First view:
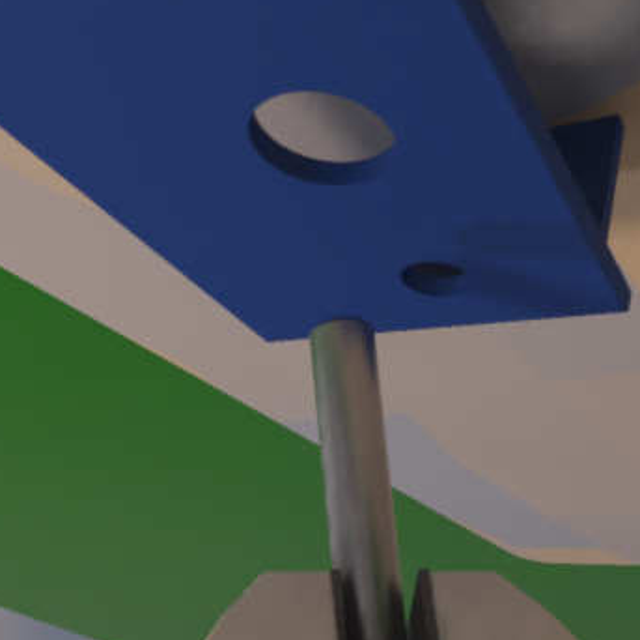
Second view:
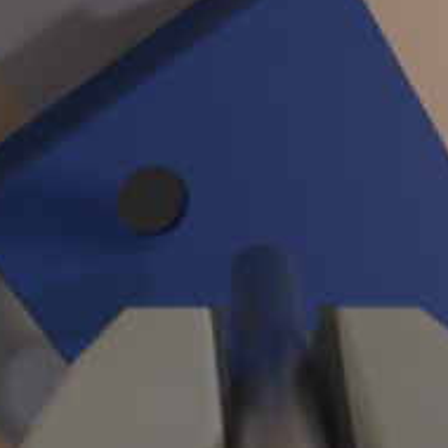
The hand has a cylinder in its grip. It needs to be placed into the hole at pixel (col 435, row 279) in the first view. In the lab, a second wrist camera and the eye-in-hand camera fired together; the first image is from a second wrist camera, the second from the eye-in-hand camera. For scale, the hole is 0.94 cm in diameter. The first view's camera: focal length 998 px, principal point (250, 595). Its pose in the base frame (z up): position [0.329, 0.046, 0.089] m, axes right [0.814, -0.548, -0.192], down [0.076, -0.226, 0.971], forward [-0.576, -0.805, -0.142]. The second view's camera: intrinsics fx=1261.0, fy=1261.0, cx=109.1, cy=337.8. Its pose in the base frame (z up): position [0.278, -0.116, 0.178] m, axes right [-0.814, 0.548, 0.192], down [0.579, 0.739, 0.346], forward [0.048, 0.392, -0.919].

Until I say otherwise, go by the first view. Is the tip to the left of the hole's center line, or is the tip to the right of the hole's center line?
left
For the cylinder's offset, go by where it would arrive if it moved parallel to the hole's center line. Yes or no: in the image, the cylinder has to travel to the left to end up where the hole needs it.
No
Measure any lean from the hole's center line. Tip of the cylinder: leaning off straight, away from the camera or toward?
Toward
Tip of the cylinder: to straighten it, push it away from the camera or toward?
Away
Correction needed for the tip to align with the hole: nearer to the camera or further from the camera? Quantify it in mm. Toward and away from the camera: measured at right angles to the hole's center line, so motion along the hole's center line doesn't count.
further, 7.2 mm
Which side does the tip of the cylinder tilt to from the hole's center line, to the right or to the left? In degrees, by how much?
left, 16°
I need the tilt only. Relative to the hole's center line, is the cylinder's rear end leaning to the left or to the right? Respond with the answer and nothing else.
right
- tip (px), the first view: (340, 325)
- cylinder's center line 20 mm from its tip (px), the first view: (357, 484)
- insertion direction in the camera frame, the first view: [0.19, -0.97, 0.14]
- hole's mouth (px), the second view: (152, 202)
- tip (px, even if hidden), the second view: (262, 273)
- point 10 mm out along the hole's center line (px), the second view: (171, 222)
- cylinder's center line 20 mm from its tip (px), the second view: (266, 325)
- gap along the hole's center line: 11.5 mm
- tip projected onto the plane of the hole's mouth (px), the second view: (235, 247)
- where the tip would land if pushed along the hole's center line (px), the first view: (357, 239)
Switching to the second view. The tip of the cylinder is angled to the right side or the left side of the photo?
It is angled to the right side.
